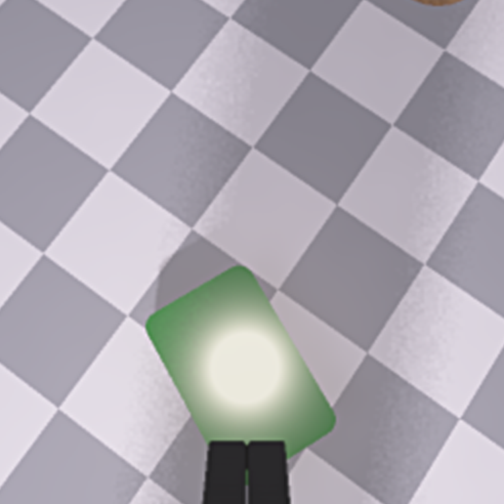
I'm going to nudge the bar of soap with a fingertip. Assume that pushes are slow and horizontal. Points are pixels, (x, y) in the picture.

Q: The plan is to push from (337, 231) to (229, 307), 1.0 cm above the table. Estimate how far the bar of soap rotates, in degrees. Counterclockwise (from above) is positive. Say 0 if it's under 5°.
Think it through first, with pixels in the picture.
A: In the picture, it goes mostly left.
The center of mass is at (239, 371).
The push's line passes above the center of mass.
Pushing left, above the center of mass, turns it counterclockwise.
Answer: 26
